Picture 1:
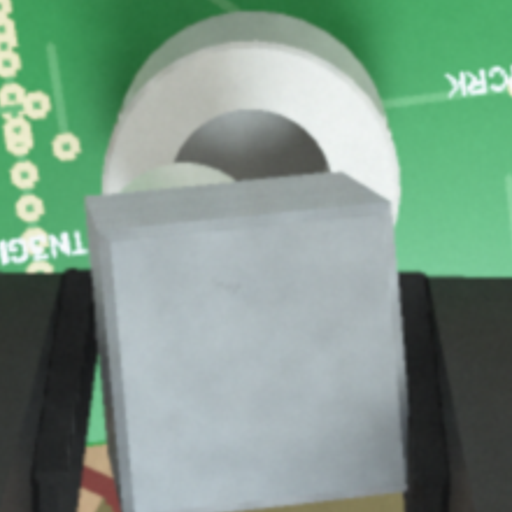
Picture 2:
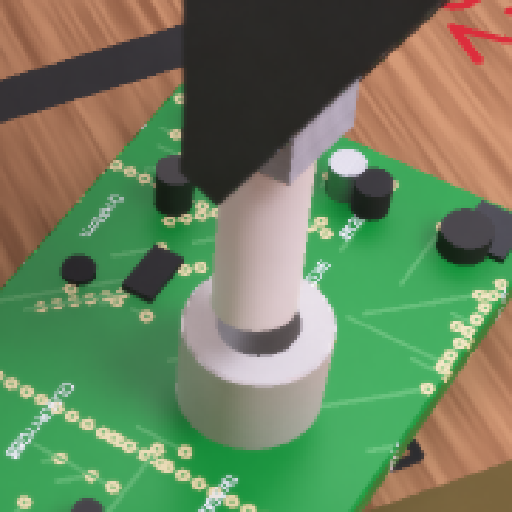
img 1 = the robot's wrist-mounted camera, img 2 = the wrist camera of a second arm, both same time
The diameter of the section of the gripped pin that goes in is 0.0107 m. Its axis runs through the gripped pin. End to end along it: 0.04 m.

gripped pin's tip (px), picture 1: (183, 248)
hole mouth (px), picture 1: (251, 189)
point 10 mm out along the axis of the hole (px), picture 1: (249, 224)
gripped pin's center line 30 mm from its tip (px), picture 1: (235, 328)
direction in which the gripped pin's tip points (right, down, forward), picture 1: [-0.13, -0.06, 0.99]
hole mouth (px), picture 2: (258, 322)
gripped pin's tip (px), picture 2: (254, 302)
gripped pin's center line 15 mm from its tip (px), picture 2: (263, 205)
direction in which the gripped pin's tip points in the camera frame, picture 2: [0.05, 0.65, 0.76]
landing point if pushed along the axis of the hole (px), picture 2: (248, 348)
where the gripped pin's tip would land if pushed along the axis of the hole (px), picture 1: (188, 213)

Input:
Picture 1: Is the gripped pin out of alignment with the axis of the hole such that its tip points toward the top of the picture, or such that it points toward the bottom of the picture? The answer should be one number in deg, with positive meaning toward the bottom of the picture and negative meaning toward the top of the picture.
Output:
7

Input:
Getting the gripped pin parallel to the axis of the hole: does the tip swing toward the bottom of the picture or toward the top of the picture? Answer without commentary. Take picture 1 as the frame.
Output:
up

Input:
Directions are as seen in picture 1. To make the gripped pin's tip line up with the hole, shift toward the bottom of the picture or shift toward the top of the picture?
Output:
up

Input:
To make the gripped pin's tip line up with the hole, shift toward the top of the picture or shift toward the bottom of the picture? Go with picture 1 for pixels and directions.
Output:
up

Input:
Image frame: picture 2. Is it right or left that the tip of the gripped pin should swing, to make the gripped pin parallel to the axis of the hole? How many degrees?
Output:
left, 2°
